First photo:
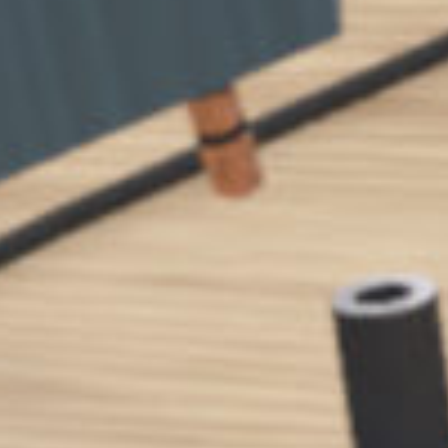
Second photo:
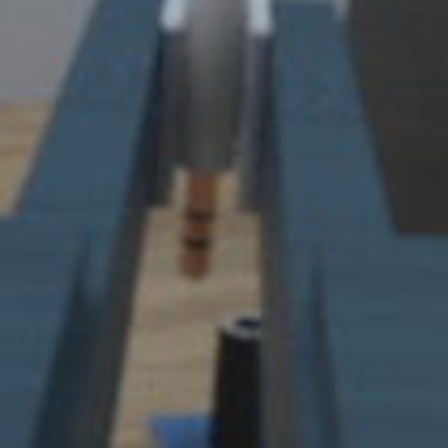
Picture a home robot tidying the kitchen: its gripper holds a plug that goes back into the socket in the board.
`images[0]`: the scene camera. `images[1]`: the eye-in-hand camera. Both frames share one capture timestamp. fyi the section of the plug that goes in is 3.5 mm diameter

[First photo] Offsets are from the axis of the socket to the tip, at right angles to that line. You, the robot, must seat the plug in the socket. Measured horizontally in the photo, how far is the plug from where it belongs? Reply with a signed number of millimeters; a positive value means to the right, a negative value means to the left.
-8 mm
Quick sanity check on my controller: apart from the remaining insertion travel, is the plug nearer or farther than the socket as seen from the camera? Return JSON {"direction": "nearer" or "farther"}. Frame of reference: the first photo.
{"direction": "farther"}
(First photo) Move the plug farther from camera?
No
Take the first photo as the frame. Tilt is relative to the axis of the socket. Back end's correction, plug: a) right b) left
a
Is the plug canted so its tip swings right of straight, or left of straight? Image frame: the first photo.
Right
